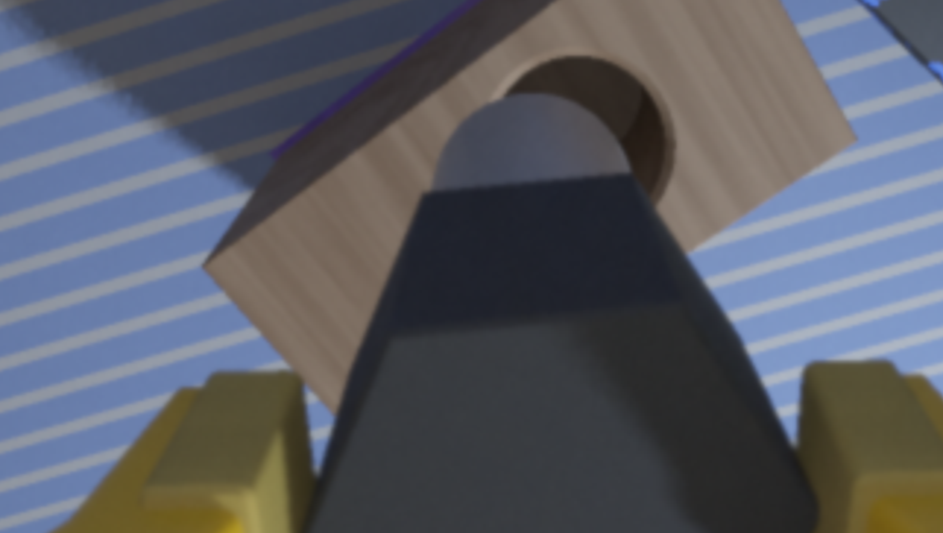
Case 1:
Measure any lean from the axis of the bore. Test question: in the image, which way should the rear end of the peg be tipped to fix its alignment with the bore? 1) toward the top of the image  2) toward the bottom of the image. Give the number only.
2
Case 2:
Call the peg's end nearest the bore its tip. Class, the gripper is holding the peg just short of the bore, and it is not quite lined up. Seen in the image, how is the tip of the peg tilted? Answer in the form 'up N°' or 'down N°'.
down 2°
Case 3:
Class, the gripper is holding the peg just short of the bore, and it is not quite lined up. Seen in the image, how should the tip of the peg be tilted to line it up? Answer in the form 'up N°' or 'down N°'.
up 2°
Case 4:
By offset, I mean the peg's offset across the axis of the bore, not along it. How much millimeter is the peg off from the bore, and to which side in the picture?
8 mm to the left
